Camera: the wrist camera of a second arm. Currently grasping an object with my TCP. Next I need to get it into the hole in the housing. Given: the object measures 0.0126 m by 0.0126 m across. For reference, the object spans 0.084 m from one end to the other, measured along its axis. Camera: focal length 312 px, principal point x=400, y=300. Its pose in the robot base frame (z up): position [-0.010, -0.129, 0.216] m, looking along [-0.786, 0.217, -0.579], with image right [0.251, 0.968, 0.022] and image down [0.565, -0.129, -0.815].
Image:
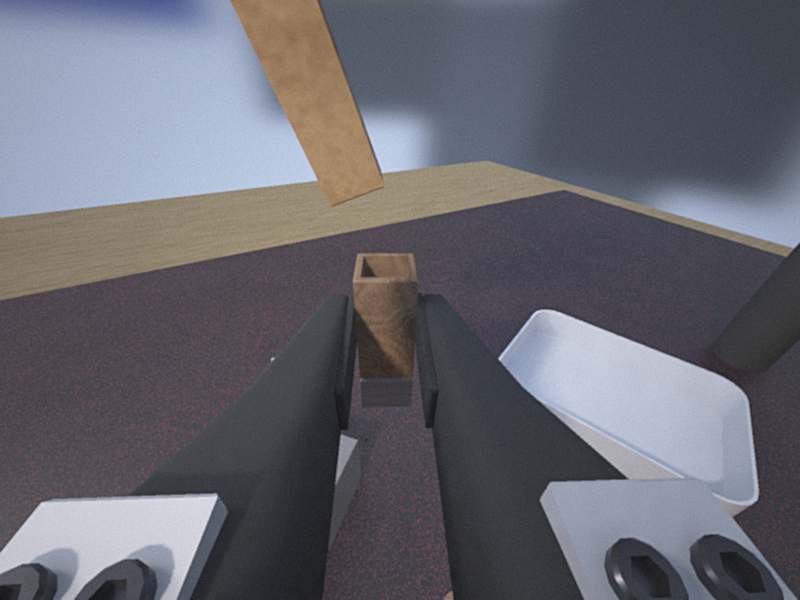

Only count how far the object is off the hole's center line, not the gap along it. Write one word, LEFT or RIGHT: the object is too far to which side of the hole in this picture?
LEFT
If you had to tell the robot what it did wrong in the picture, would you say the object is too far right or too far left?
I'd say it's too far left.
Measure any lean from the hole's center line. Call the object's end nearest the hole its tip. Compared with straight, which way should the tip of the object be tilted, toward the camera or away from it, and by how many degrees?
Toward the camera, 4°
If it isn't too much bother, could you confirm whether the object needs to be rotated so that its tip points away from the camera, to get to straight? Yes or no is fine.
No
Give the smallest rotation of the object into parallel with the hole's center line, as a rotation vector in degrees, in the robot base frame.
[-20, 0, -1]
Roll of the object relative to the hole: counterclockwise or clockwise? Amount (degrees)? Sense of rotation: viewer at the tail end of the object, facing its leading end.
Counterclockwise, 3°
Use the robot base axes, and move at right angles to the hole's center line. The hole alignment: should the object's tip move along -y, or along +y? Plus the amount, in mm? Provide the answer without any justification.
+y, 6.5 mm
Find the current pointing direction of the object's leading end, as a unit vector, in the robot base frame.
[0.03, 0.34, -0.94]
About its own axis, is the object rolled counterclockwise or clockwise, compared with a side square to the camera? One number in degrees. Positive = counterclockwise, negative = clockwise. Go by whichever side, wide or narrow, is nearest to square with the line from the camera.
-7
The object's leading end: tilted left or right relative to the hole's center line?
Right
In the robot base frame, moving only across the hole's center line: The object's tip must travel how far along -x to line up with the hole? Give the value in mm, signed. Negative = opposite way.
-0.2
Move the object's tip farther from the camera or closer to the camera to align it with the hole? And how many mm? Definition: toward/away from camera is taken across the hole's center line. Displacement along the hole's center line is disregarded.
Farther, 0.9 mm
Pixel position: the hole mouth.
x=385, y=265
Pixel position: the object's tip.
x=357, y=188
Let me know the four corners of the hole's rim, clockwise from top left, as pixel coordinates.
x=363, y=255, x=407, y=255, x=411, y=277, x=360, y=277
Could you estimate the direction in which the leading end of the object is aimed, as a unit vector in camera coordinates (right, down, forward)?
[0.32, 0.74, 0.59]
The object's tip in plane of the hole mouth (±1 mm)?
No
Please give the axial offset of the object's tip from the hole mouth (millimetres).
20.8 mm
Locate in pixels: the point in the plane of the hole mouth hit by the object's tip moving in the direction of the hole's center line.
x=362, y=267
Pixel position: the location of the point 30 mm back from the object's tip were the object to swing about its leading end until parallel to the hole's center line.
x=348, y=18
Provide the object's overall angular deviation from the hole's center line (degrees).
20°
